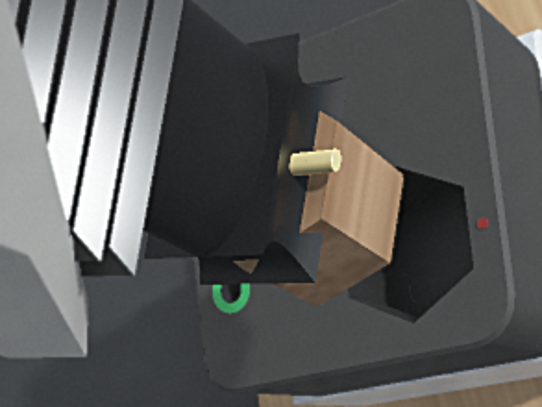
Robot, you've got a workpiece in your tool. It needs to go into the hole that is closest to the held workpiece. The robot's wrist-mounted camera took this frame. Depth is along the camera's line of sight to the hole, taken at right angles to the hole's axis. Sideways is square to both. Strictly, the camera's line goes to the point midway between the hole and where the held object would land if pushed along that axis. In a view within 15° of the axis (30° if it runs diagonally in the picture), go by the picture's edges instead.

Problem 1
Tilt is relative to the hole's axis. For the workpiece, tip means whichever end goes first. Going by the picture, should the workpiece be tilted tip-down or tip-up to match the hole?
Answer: tip-up

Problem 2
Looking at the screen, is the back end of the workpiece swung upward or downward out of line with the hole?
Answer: upward

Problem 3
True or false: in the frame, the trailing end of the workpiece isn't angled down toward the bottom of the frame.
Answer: True

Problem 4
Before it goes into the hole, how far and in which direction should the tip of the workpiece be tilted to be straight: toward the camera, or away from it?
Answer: 5° away from the camera

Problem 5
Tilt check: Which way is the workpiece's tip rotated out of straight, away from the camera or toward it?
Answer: The tip is rotated 5° toward the camera.

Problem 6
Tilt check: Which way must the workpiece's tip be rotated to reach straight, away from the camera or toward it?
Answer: The tip must be rotated 5° away from the camera.

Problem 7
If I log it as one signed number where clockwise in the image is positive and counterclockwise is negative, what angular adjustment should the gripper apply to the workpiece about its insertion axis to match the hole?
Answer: -12°

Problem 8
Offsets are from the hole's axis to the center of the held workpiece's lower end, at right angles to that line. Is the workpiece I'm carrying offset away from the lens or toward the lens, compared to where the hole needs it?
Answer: It's offset toward the lens.

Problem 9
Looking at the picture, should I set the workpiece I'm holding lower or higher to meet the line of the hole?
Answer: higher
